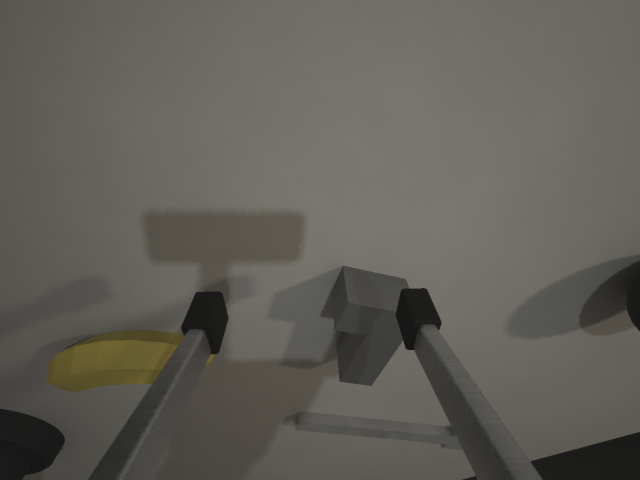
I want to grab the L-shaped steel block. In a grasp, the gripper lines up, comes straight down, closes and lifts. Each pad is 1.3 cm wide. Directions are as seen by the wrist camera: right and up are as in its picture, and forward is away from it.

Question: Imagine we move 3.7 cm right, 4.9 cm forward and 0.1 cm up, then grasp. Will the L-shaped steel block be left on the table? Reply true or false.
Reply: true
